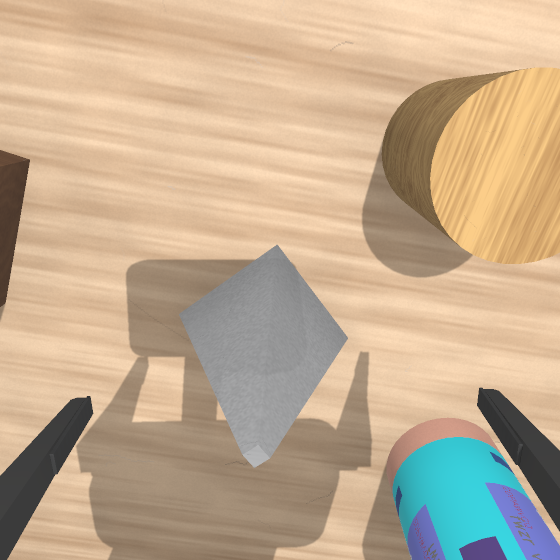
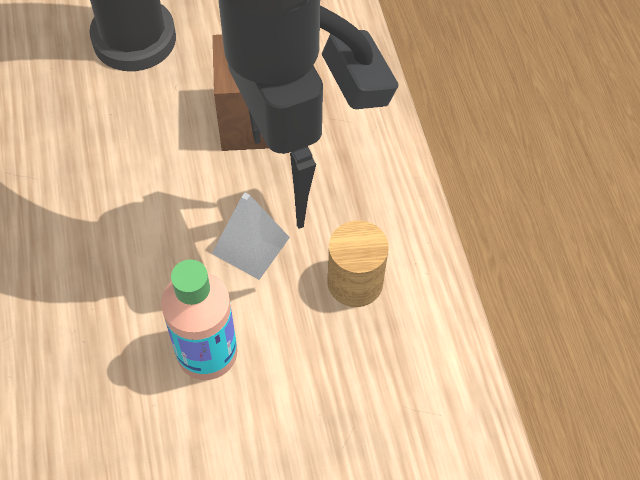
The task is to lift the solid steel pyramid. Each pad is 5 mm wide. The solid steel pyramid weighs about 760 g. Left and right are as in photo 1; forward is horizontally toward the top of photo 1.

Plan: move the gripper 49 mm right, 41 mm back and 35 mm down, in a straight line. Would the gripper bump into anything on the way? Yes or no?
Yes

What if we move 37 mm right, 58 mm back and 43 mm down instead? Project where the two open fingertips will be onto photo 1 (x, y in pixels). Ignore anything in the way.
[257, 478] and [516, 473]

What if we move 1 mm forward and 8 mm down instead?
[102, 383] and [467, 376]

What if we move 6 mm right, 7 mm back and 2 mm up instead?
[118, 432] and [502, 424]

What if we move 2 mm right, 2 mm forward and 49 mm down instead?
[147, 316] and [427, 310]

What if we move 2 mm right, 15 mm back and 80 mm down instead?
[171, 324] and [403, 319]

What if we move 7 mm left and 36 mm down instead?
[108, 340] and [410, 333]
